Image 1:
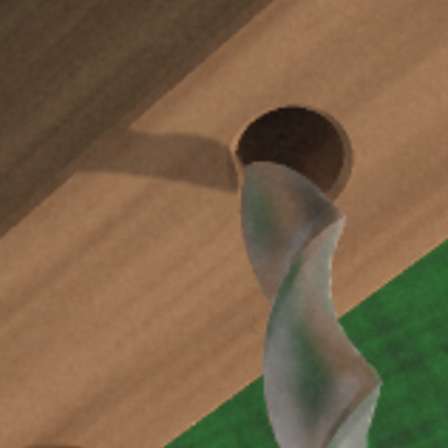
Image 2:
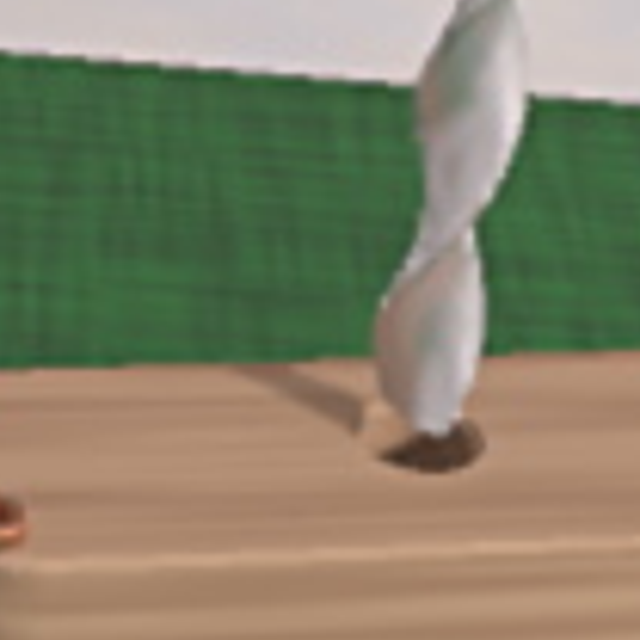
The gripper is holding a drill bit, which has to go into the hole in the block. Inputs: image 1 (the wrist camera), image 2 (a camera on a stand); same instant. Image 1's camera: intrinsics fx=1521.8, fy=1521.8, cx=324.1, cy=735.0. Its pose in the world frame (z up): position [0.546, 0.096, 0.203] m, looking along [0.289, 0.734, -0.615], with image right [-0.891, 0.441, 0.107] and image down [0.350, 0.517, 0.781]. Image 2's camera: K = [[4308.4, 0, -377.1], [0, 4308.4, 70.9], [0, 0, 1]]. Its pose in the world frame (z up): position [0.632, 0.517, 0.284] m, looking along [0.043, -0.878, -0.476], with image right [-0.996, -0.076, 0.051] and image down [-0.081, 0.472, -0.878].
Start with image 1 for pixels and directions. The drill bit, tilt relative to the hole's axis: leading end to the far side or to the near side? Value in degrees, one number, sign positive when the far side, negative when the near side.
1

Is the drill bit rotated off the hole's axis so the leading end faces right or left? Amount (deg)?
0°

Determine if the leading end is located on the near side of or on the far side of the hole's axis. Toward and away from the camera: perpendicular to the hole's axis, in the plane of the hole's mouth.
Far side

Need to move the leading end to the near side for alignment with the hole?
Yes

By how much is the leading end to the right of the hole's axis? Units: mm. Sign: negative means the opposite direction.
-1
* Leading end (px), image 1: (287, 192)
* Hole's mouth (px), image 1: (290, 162)
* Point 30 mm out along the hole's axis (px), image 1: (323, 354)
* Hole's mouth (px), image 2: (418, 436)
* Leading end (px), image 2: (414, 406)
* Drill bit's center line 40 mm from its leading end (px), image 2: (482, 21)
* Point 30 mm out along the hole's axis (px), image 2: (464, 156)
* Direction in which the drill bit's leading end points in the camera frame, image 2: [-0.07, 0.89, 0.46]
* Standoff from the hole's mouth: 4 mm
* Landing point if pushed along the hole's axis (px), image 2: (408, 438)
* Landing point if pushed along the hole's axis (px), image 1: (284, 171)
